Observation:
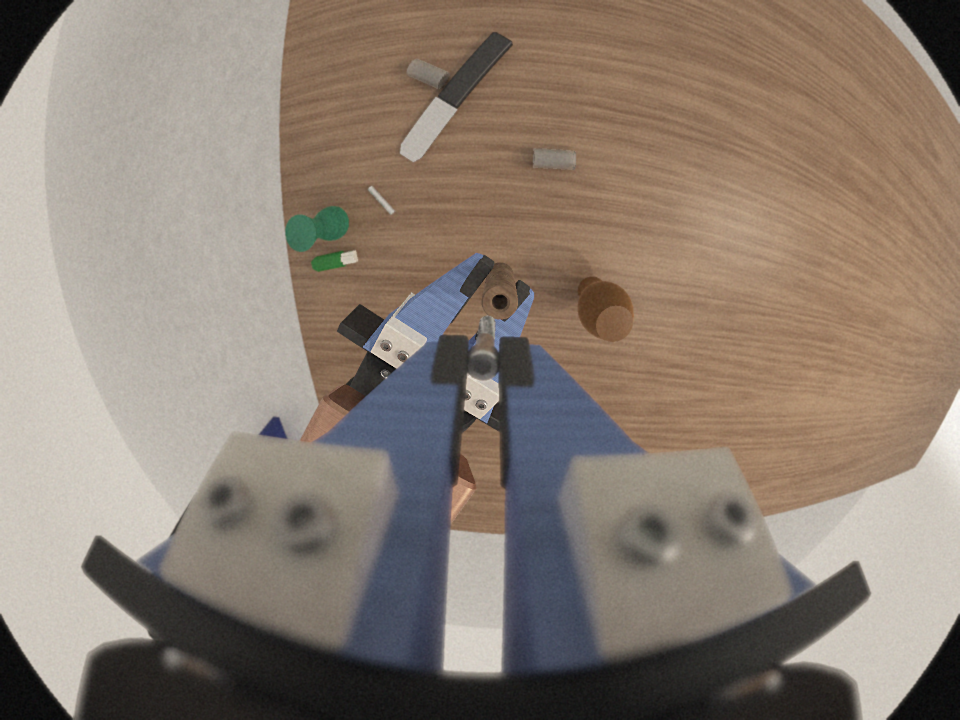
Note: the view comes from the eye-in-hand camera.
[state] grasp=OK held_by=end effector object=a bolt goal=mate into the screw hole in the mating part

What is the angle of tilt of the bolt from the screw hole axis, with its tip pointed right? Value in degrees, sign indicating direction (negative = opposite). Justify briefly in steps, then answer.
Tip at [487, 322]
20 mm back along its center line: [483, 359]
If it were straight, that would be at [483, 359]
The difference has a component of 0.0 px left
At about 5.27 px/mm, that's 0.0 / 5.27 = 0.0 mm
Its tail end leans asin(0.0 / 20) = 0° that way
=> 0
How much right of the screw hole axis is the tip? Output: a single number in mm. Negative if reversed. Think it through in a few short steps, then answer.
Tip at [487, 322], screw hole at [499, 302]
Gap along the axis ≈ 19.5 mm
Pushed straight in, it lands at [490, 300]
Its miss has a component of 9.8 px left
Scale that way ≈ 3.36 px/mm
Offset = 9.8 / 3.36 = 2.9 mm
=> -2.9
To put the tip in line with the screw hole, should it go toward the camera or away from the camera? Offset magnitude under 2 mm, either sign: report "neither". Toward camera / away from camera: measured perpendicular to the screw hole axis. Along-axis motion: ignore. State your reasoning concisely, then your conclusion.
Tip at [487, 322], screw hole at [499, 302]
Gap along the axis ≈ 19.5 mm
Pushed straight in, it lands at [490, 300]
Its miss has a component of 1.7 px toward the camera
Scale that way ≈ 3.2 px/mm
Offset = 1.7 / 3.2 = 0.5 mm
=> neither
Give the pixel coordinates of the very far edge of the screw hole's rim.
[499, 310]
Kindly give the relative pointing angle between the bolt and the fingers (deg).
9°
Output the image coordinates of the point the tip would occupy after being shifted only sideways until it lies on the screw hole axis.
[499, 325]
